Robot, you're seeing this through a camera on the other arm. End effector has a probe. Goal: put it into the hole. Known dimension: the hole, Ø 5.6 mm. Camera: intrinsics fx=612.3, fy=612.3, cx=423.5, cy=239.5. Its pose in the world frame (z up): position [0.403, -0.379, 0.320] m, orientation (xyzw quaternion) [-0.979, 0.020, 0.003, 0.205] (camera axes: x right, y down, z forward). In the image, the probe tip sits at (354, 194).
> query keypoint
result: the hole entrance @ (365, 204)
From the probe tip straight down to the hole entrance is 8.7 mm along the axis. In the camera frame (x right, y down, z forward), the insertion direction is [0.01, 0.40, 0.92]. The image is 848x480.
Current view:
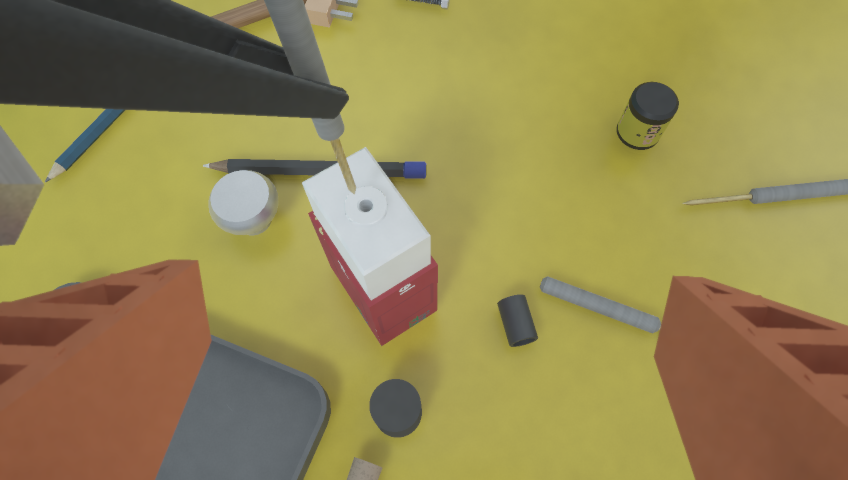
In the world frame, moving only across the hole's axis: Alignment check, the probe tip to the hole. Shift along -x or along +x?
+x

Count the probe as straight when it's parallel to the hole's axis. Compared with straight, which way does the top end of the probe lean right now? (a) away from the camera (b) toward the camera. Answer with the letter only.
a

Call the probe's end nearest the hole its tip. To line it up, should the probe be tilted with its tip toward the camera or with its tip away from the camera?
Tilt it 3° with its tip away from the camera.

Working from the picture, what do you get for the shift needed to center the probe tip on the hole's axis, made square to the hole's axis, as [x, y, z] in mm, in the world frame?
[3.4, -0.3, 0.0]

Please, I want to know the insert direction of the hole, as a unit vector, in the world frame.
[0.00, 0.00, -1.00]

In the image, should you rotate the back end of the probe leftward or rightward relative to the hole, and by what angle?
Rightward, 3°
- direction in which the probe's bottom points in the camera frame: [0.08, 0.43, 0.90]
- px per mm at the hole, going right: 2.5
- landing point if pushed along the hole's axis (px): (357, 204)
